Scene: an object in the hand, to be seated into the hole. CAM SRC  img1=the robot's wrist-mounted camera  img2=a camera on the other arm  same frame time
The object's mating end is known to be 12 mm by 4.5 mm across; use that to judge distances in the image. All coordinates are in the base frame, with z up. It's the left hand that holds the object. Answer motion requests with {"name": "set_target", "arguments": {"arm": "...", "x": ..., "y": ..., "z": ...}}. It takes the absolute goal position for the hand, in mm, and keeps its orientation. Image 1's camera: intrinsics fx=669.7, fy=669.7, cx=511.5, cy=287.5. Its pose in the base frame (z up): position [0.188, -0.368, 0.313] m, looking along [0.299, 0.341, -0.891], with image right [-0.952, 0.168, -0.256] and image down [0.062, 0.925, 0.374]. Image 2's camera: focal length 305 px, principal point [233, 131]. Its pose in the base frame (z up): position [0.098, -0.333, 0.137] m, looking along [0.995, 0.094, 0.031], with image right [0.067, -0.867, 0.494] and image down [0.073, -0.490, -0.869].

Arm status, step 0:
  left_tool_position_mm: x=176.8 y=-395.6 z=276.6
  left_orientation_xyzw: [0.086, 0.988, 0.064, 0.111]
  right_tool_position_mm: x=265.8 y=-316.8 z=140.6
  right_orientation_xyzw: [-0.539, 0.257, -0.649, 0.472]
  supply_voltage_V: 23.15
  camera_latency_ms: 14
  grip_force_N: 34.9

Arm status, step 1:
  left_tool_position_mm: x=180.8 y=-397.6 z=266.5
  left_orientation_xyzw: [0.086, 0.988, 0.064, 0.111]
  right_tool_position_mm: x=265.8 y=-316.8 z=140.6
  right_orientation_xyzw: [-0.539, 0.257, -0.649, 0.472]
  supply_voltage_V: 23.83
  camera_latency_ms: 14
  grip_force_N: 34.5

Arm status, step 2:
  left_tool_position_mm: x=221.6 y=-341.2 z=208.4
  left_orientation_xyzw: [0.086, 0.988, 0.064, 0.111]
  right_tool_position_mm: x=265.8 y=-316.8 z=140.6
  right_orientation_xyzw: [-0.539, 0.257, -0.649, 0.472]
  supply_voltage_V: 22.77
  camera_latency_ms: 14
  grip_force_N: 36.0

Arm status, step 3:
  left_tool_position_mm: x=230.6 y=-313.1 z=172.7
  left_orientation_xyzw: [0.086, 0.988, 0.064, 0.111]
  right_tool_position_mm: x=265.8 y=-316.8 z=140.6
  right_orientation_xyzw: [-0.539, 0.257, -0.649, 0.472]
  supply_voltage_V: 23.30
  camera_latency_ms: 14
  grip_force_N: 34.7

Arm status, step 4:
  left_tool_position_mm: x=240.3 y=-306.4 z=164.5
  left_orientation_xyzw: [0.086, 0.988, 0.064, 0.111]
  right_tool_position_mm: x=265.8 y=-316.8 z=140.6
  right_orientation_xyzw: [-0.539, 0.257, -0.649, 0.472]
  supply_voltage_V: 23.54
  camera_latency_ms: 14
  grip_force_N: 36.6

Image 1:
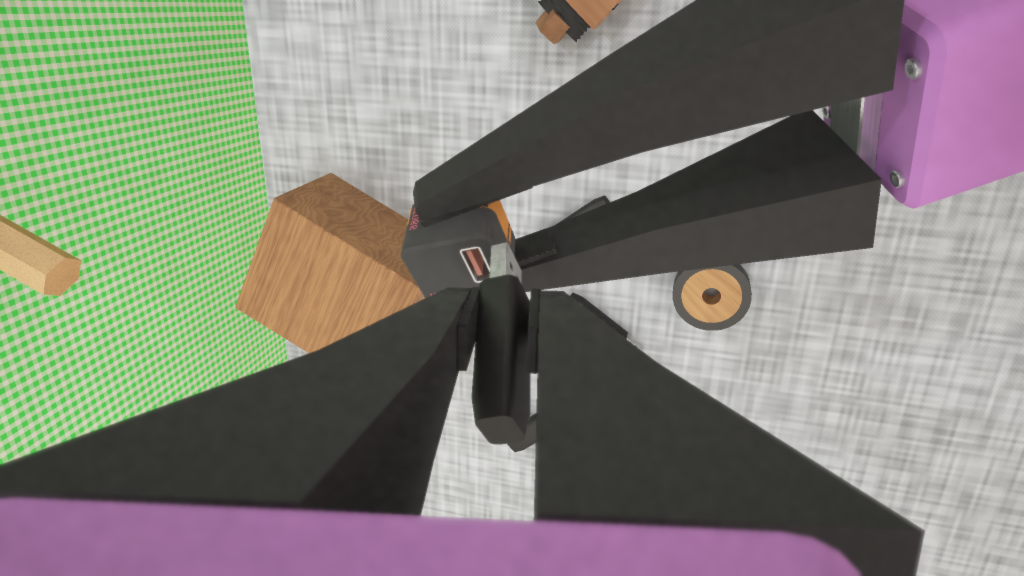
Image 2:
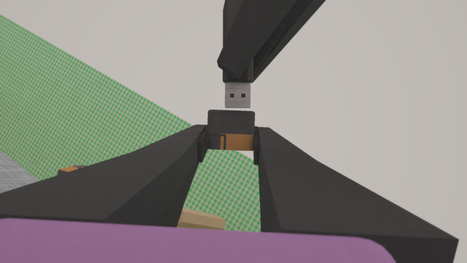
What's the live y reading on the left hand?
-306.4 mm
